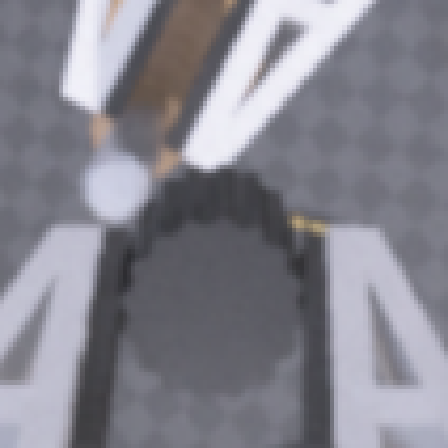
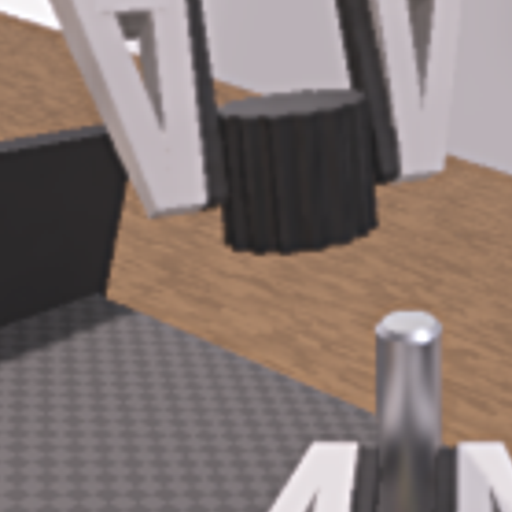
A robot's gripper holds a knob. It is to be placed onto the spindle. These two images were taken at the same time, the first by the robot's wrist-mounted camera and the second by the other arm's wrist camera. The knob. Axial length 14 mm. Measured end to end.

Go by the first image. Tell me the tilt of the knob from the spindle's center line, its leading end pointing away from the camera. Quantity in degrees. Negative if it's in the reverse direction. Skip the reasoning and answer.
-4.2

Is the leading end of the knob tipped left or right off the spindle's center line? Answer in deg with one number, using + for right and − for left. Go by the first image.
-3.8

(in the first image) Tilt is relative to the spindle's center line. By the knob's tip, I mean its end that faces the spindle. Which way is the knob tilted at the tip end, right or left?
Left

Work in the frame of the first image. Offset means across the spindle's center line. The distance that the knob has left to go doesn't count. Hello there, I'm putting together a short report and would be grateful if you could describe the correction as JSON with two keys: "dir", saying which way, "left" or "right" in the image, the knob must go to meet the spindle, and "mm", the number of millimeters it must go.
{"dir": "left", "mm": 11.2}

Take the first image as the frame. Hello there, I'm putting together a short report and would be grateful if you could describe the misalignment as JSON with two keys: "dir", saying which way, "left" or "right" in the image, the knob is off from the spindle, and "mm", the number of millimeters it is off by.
{"dir": "right", "mm": 11.2}
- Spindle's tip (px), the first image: [114, 189]
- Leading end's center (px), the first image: [214, 244]
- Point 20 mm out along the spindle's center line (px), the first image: [86, 253]
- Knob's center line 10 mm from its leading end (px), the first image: [213, 291]
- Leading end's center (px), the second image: [302, 232]
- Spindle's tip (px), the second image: [408, 321]
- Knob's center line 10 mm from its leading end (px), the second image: [293, 136]
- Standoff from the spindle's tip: 10.8 mm
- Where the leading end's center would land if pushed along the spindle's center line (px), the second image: [303, 333]
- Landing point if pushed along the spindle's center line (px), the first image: [219, 210]
